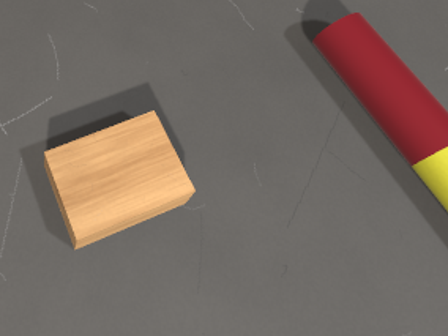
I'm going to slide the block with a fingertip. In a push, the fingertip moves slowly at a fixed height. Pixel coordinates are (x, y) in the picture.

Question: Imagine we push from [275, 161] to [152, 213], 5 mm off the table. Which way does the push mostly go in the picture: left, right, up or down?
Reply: left

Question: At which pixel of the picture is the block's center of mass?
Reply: [115, 178]

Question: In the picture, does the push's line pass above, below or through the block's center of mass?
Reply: Below it

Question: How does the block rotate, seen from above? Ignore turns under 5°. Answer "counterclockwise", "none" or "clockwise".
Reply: clockwise
